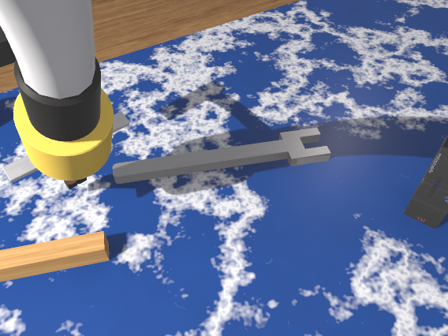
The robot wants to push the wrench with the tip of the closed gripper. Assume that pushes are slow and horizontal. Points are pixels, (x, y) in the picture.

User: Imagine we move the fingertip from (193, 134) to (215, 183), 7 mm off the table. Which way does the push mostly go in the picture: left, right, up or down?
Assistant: down

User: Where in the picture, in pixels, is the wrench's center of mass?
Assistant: (231, 156)

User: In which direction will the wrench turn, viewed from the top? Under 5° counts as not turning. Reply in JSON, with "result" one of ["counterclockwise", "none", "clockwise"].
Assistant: {"result": "counterclockwise"}
